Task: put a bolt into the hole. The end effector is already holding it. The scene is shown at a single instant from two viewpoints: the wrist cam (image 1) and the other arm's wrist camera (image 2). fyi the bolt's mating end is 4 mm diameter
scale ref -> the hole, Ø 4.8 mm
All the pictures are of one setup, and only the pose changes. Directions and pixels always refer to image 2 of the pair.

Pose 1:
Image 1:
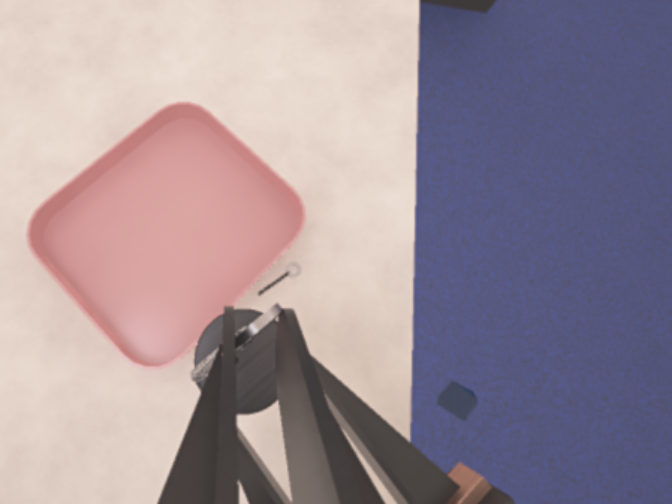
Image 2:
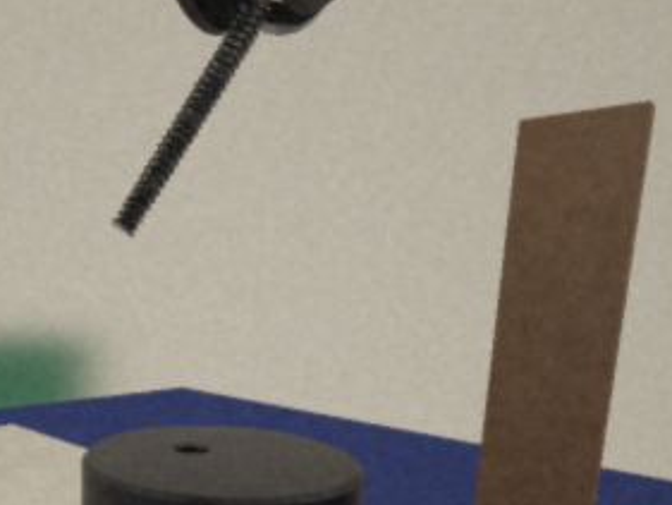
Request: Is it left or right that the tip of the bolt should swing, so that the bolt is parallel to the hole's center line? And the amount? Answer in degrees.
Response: right, 31°
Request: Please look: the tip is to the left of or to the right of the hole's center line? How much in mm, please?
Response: left, 10 mm

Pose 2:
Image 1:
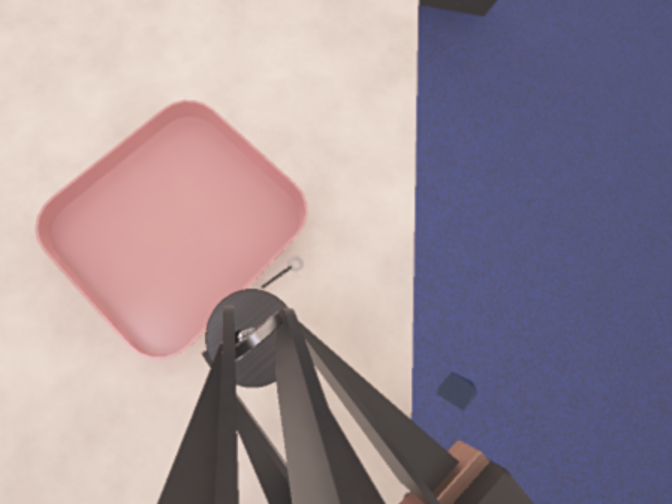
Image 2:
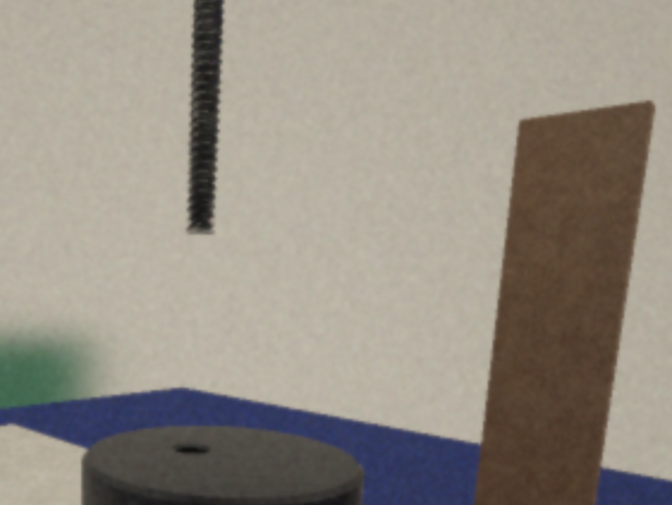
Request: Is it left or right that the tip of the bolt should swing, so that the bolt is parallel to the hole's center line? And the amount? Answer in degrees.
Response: 0°
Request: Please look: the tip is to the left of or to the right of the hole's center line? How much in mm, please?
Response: 0 mm
